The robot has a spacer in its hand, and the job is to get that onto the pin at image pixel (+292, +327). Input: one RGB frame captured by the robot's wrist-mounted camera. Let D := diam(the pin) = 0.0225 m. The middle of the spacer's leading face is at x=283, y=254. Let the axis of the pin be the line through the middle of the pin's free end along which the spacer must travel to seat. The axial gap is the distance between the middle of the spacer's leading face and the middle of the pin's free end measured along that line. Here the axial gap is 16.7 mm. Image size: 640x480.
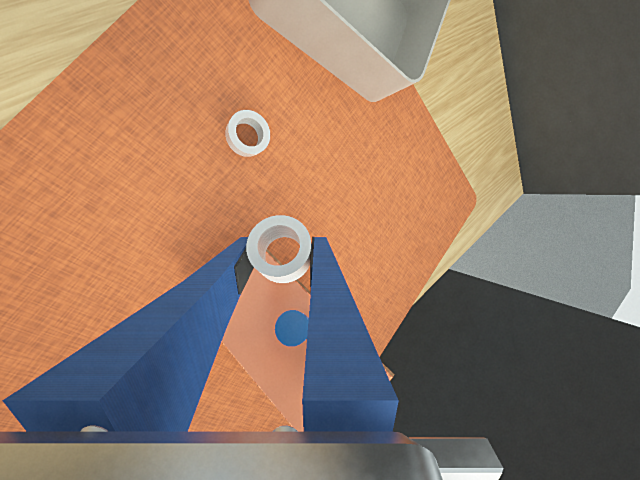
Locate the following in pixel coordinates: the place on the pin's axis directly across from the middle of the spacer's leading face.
x=288, y=328
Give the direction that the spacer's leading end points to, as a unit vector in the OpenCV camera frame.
[0.00, 0.32, 0.95]
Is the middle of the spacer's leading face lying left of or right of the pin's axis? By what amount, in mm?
left, 4.8 mm
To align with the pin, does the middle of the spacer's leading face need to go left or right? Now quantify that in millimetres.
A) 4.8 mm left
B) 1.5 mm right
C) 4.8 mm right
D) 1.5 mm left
C
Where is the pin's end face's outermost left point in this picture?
x=274, y=327
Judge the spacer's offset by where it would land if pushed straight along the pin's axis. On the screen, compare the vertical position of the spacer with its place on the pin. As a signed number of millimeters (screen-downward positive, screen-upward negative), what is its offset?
-44.5 mm
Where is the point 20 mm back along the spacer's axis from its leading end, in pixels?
x=279, y=245
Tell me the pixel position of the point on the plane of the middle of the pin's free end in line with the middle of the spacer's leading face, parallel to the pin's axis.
x=287, y=261
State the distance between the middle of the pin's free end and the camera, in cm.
17.1 cm
